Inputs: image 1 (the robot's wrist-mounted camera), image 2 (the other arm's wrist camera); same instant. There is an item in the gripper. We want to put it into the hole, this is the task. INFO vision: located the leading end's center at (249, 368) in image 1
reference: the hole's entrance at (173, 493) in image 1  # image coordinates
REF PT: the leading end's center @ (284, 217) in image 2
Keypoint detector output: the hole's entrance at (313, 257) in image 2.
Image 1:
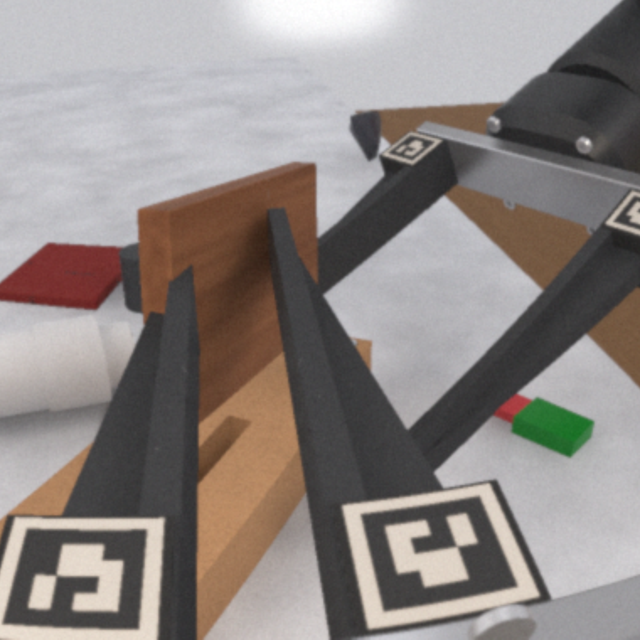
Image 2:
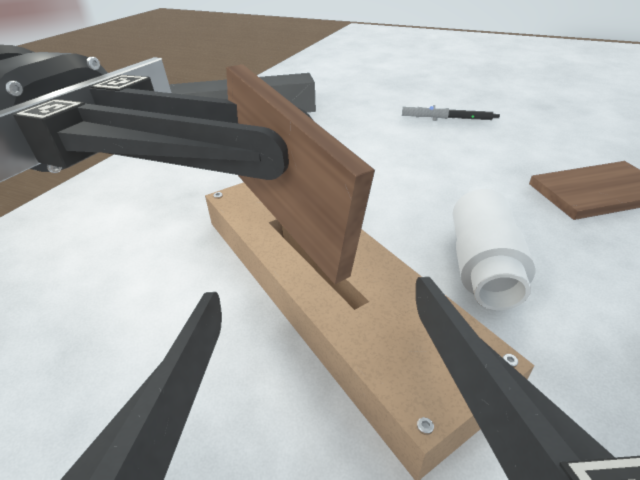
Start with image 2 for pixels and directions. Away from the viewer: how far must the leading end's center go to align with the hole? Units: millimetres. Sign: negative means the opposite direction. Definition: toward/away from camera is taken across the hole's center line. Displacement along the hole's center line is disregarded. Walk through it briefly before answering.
Image 2: leading end at (284, 217), hole at (313, 257)
Image 1: leading end at (249, 368), hole at (173, 493)
Let g be the gap along the axis, d the offset away from image 2's camera, and s the offset to the right in image 2
s ≈ -9.9 mm
In image 2 it looks 14.6 mm out along the axis: 0.75 g + 0.66 d + 0.02 s = 14.6
In image 1 it looks 24.3 mm out along the axis: 0.75 g - 0.27 d + 0.6 s = 24.3
Solving: g = 34.3 mm, d = -16.6 mm
Answer: 16.6
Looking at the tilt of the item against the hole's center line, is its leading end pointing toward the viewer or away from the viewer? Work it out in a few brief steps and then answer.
If it were straight, the item would be seen about 55° from end-on
It's seen about 49° from end-on
Its tail end leans 55 - 49 = 6° toward the viewer, so its leading end points away from the viewer
Answer: away
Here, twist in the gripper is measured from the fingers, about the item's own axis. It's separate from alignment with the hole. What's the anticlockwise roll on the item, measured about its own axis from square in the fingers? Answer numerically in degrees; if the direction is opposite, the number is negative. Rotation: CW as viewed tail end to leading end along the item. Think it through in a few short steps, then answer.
Across its leading end, its midline runs from (276, 219) to (291, 214)
Square in the fingers, that would run from (279, 222) to (288, 212)
So it's rolled about 27° clockwise
Answer: -27
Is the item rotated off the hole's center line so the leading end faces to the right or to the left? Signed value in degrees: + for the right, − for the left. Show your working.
Leading end at (284, 217)
30 mm back along its center line: (288, 141)
If it were straight, that would be at (276, 137)
The difference has a component of 11.8 px to the right
At about 3.32 px/mm, that's 11.8 / 3.32 = 3.6 mm
Its tail end leans asin(3.6 / 30) = 7° that way, so its leading end points to the left
Answer: -7
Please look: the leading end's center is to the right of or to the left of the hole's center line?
left
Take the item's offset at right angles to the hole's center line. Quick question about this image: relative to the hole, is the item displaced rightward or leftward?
It's displaced leftward.
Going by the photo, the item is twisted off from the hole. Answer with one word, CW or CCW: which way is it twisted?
CCW
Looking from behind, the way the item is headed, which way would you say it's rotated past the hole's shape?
Counterclockwise.
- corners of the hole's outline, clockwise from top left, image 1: (228, 415), (252, 421), (99, 592), (71, 578)
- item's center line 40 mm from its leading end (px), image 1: (244, 181)
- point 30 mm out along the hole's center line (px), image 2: (310, 199)
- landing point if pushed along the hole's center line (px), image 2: (291, 286)
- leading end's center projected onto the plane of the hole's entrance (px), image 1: (256, 488)
